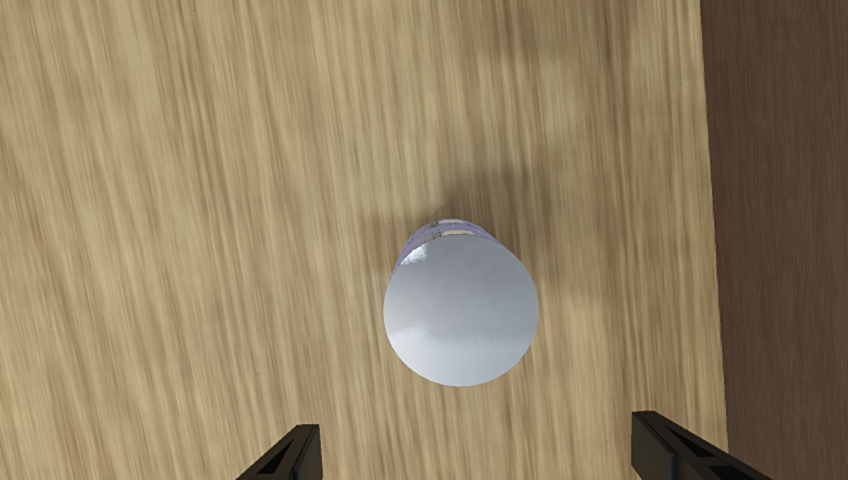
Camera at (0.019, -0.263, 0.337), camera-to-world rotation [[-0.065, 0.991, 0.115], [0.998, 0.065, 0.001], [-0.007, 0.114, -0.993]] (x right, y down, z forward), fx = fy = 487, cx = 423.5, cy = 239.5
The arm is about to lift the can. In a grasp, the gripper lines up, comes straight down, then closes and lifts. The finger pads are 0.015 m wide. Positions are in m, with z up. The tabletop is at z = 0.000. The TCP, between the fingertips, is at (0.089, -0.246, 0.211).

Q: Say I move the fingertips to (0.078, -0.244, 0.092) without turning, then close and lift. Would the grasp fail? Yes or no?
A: No

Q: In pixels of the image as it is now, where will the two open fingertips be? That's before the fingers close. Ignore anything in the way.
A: (376, 305) and (540, 298)

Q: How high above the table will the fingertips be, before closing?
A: 0.092 m

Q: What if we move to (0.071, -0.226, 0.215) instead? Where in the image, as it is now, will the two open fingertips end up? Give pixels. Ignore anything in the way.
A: (396, 398) and (719, 385)

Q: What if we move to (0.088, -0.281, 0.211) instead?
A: (192, 437) and (501, 425)

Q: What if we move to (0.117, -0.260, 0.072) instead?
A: (347, 360) and (496, 354)
